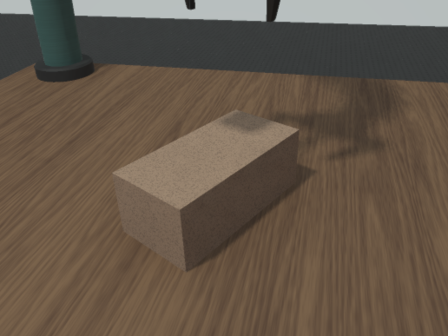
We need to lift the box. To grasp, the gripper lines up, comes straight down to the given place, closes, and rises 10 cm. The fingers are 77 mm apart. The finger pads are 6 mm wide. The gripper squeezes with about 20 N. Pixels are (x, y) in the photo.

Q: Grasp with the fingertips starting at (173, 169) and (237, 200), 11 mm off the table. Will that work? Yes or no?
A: No
